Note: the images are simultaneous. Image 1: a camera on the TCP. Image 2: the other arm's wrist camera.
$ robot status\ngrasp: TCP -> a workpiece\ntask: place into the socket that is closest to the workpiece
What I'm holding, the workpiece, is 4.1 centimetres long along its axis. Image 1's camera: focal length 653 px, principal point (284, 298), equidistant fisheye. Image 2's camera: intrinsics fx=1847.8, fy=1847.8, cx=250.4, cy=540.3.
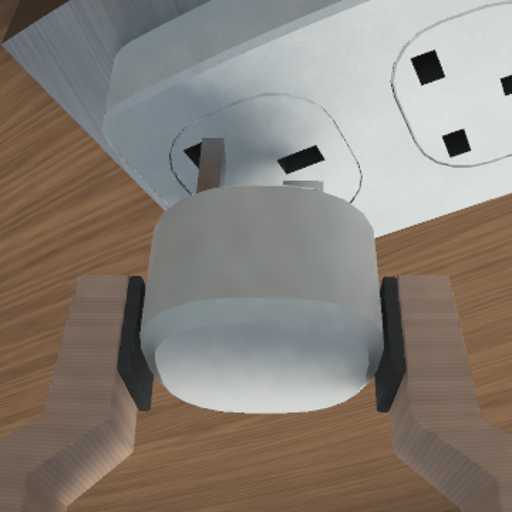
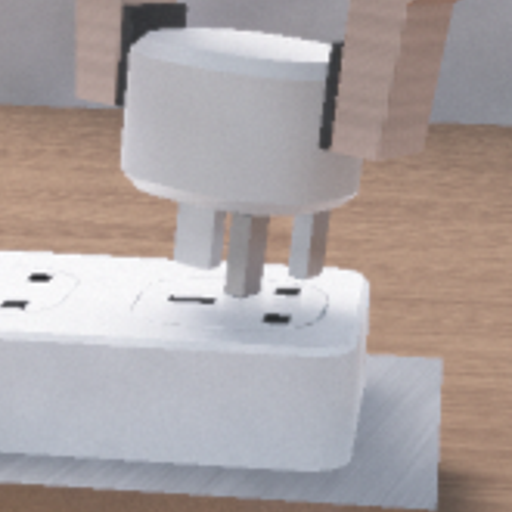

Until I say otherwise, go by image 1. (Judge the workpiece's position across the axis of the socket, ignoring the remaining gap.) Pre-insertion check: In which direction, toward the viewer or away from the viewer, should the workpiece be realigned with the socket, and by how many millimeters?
Away from the viewer, 2.1 mm
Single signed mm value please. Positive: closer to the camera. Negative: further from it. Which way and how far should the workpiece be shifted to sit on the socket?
-2.1
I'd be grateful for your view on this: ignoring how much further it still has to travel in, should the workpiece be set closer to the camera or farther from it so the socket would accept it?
farther
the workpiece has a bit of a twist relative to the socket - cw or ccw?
cw
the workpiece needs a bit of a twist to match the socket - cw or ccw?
ccw
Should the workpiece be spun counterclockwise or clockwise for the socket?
Counterclockwise
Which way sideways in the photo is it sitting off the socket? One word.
left
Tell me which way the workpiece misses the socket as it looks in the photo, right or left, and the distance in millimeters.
Left, 0.8 millimeters
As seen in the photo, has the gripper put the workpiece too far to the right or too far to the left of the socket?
It has put it too far to the left.
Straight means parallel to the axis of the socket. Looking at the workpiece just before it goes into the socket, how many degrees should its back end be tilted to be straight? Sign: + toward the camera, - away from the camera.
+2°
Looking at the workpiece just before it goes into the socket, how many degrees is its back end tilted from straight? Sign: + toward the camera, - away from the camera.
-2°
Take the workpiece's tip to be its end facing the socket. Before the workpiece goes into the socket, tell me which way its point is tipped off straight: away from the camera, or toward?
Toward
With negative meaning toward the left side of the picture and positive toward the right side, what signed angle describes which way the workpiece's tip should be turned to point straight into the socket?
-4°
